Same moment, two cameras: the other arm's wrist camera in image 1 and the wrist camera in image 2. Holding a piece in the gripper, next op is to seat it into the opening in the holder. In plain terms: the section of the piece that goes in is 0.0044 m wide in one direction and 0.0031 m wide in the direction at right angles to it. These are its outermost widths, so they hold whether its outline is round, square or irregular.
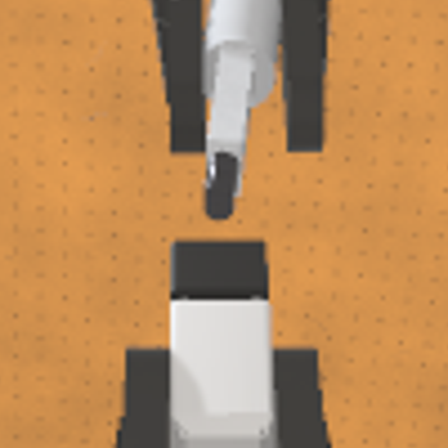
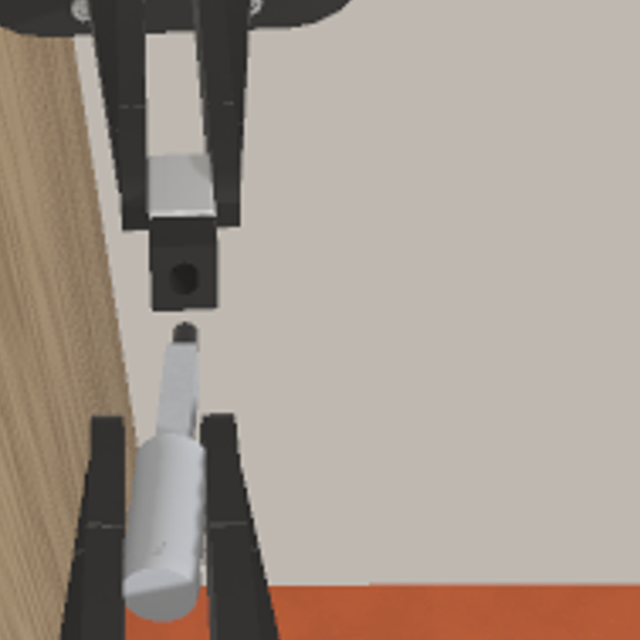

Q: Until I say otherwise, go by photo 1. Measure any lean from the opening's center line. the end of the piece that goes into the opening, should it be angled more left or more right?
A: right
